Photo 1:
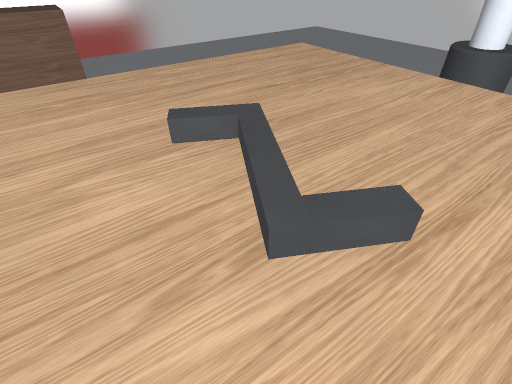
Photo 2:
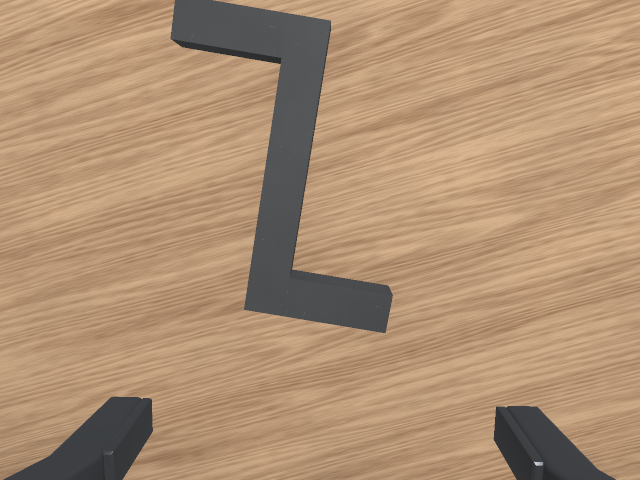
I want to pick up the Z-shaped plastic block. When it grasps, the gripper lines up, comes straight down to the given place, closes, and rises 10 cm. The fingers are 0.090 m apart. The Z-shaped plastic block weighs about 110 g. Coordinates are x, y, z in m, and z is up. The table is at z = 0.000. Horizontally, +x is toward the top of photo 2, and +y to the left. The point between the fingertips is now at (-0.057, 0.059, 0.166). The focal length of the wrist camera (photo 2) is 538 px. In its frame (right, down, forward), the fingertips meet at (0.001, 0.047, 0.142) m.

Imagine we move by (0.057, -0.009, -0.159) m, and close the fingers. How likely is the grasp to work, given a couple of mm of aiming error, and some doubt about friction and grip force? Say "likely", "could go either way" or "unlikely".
likely

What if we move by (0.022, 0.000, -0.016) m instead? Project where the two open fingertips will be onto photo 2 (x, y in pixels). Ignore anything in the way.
(166, 315) and (481, 322)

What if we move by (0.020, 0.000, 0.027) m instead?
(106, 387) and (539, 396)
